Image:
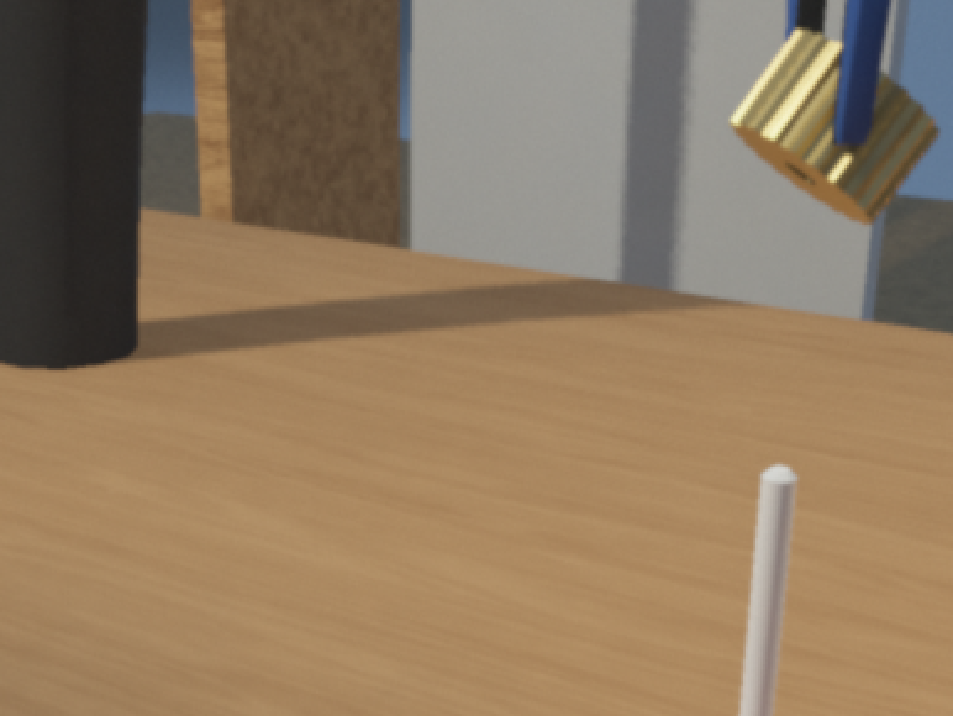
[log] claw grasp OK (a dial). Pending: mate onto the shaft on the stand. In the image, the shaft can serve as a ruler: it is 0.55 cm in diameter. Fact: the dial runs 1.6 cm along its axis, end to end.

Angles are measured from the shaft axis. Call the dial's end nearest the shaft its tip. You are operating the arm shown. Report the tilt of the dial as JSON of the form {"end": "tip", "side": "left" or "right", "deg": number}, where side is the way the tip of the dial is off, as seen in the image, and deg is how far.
{"end": "tip", "side": "left", "deg": 32}

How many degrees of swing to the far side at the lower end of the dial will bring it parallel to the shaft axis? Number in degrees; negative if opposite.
19

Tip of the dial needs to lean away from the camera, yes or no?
Yes

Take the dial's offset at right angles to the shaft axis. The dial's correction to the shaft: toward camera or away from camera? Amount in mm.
Toward camera, 6 mm.

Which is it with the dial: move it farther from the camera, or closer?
Move it closer to the camera, 6 mm.
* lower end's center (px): [800, 173]
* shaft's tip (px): [780, 468]
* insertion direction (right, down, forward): [0.00, 0.91, 0.41]
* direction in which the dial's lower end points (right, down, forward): [-0.58, 0.79, 0.19]
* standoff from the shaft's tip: 45 mm
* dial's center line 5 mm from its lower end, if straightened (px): [803, 139]
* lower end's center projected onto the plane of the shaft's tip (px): [773, 456]
